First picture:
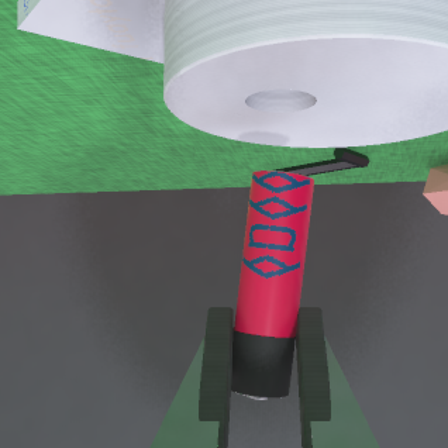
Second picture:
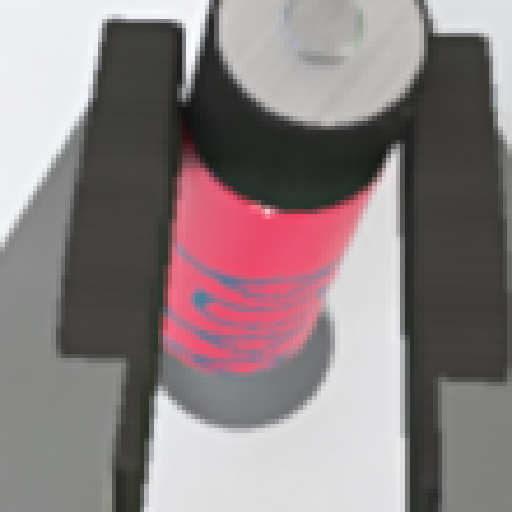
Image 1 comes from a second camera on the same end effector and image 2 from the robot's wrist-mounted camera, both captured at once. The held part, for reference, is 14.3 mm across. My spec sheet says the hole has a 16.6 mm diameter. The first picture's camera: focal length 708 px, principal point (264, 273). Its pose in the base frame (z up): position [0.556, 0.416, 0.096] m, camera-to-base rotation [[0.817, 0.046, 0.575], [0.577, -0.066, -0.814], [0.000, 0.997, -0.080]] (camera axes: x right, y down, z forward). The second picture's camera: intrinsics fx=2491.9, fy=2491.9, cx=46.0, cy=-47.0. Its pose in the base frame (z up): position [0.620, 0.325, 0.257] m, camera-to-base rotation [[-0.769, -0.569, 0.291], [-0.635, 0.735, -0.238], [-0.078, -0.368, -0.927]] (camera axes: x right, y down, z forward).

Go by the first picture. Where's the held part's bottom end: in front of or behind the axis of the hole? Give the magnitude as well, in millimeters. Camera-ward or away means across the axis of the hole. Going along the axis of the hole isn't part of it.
0.4 mm in front
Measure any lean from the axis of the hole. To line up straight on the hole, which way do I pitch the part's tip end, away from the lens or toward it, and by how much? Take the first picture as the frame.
Away from the lens, 5°
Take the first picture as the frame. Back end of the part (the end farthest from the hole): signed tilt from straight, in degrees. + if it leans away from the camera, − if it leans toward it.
5°
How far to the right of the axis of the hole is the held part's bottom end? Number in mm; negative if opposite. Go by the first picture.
0.6
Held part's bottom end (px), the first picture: (283, 175)
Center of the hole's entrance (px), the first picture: (280, 101)
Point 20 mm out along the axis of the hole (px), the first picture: (281, 187)
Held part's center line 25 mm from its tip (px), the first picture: (270, 283)
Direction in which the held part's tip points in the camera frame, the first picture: [0.12, -0.99, -0.01]
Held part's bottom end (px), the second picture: (230, 290)
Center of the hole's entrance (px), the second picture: (239, 334)
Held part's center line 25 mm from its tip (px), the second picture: (270, 176)
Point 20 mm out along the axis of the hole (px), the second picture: (237, 277)
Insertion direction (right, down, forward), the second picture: [0.08, 0.37, 0.93]
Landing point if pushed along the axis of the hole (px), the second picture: (232, 339)
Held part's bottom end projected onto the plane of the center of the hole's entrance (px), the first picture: (283, 101)
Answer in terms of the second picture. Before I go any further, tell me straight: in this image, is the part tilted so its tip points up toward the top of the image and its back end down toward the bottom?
No
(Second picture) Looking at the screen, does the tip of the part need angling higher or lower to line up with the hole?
Higher
